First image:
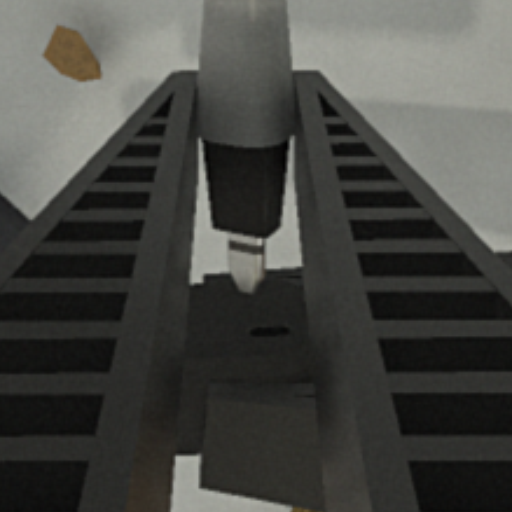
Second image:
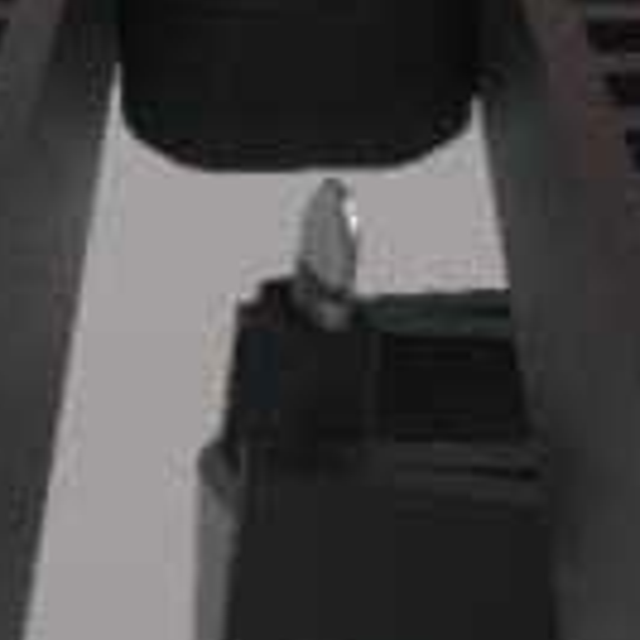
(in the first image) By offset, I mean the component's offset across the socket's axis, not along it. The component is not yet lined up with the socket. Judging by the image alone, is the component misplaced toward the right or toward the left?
Toward the left
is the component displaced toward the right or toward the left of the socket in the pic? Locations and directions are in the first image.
toward the left
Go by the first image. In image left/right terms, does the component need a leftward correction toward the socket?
No
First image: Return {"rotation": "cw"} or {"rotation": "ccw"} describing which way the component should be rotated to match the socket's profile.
{"rotation": "ccw"}
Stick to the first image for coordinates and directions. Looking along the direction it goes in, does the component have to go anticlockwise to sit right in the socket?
Yes
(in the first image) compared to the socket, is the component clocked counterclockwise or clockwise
clockwise
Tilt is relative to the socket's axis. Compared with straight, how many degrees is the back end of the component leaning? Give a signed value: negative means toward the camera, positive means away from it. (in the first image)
+7°
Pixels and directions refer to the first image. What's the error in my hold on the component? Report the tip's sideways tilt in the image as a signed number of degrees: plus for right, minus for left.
-4°
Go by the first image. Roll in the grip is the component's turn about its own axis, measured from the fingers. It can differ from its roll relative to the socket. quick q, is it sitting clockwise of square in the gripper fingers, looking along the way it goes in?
yes
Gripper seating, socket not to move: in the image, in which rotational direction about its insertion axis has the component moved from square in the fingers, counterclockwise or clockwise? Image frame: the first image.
Clockwise
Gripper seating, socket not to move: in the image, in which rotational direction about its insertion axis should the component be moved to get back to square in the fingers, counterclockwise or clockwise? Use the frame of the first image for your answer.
Counterclockwise
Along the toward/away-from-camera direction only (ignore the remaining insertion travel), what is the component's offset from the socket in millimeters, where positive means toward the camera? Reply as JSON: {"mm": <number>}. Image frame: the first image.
{"mm": -1.0}
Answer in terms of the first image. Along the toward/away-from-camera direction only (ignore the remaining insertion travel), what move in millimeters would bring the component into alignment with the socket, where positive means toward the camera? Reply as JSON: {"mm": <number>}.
{"mm": 1.0}
